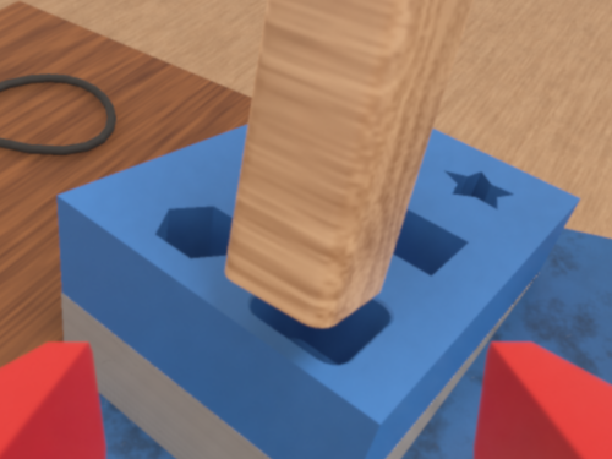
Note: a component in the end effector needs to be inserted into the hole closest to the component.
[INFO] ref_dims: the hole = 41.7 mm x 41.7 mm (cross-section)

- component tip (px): [304, 279]
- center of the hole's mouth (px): [322, 308]
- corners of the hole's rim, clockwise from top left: [241, 304], [310, 258], [399, 313], [337, 370]
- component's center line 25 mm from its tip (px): [321, 207]
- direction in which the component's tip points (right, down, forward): [-0.19, 0.83, 0.52]
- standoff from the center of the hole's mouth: 0.0244 m
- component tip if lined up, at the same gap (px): [338, 255]
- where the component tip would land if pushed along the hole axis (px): [290, 334]
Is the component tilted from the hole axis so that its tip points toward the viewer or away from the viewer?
toward
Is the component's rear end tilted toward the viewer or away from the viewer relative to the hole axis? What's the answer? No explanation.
away
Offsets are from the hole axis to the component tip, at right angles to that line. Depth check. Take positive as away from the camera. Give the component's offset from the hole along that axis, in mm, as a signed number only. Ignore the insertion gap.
-17.4
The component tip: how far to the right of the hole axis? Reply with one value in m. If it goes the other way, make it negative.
-0.0085
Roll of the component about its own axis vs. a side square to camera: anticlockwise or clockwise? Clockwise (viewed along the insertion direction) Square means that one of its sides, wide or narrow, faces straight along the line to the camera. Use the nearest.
clockwise
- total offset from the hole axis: 0.0193 m
